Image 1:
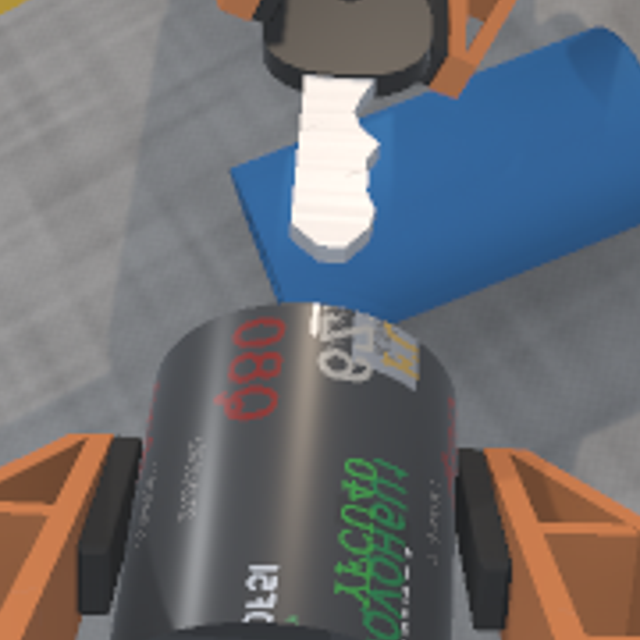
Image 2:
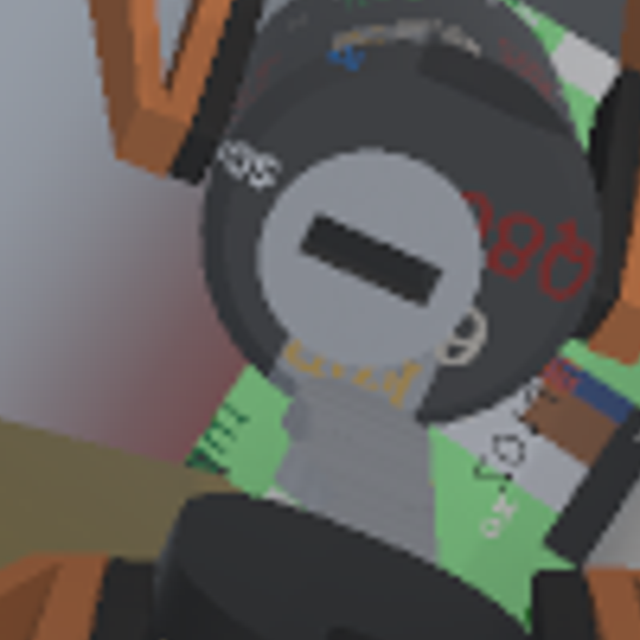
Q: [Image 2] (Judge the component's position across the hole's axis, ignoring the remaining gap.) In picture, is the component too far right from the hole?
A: No
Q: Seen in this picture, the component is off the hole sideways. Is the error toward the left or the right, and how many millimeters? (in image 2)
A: Toward the left, 1 mm
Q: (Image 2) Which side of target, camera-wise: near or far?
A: Far.
